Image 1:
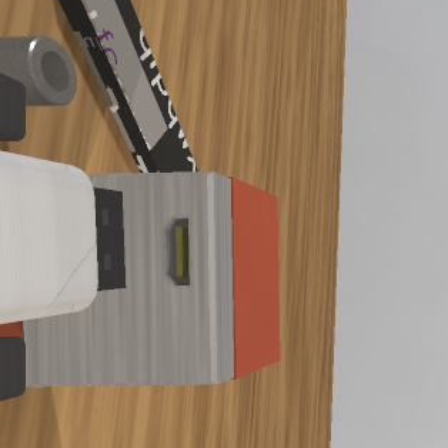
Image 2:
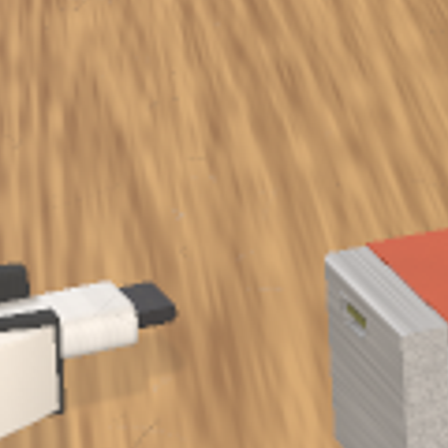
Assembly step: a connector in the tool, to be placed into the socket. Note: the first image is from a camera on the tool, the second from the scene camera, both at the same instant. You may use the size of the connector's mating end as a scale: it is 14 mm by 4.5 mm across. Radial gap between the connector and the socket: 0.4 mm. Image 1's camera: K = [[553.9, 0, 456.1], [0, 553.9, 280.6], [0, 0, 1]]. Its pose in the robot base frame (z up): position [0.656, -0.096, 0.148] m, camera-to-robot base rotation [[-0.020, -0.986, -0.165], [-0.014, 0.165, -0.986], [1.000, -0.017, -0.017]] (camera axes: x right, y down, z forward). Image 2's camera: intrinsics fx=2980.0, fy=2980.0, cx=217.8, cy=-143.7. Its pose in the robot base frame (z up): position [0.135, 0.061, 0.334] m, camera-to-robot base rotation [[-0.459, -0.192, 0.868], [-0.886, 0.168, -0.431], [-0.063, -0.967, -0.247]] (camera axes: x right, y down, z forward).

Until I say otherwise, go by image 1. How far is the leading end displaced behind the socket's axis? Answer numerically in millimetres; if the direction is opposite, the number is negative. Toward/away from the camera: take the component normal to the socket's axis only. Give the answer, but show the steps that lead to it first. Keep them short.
Image 1: leading end at (110, 240), socket at (177, 251)
Image 2: leading end at (165, 302), socket at (353, 318)
Let g be the gap along the axis, d the offset away from image 1's camera, and s the offset downward in image 1
s ≈ -0.8 mm
In image 1 it looks 8.9 mm out along the axis: 0.47 g + 0.88 d + 0.01 s = 8.9
In image 2 it looks 37.1 mm out along the axis: 0.95 g + 0.16 d - 0.26 s = 37.1
Solving: g = 40.8 mm, d = -11.7 mm
Answer: -11.7

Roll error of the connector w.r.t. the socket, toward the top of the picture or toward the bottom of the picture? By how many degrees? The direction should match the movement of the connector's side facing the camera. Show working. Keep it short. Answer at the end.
Across its leading end, its midline runs from (108, 191) to (111, 287)
Matched to the socket, that would run from (107, 191) to (112, 287)
So it's rolled about 1° toward the bottom of the picture
Answer: Down, 1 deg

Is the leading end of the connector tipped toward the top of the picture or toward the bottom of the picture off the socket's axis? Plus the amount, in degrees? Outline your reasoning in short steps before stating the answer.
Leading end at (110, 240)
10 mm back along its center line: (60, 239)
If it were straight, that would be at (60, 234)
The difference has a component of 4.7 px toward the bottom of the picture
At about 7.79 px/mm, that's 4.7 / 7.79 = 0.6 mm
Its back end leans asin(0.6 / 10) = 3° that way, so its leading end points toward the top of the picture
Answer: Up, 3 deg

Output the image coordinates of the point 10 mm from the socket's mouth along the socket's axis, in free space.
(151, 249)

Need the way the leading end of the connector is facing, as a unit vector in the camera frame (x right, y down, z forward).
[0.02, -0.06, 1.00]

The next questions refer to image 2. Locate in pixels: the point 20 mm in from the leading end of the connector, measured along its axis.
(72, 322)

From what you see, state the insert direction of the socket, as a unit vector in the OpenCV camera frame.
[0.95, -0.13, 0.28]

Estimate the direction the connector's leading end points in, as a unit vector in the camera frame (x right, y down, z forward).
[0.93, -0.15, 0.34]

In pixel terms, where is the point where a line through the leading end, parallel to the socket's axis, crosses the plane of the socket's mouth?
(351, 268)

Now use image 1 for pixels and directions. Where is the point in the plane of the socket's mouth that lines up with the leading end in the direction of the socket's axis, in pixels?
(228, 253)

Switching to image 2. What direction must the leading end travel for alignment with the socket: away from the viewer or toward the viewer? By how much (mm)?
Away, 5.2 mm

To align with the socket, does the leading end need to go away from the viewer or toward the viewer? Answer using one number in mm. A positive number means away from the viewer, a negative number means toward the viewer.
+5.2
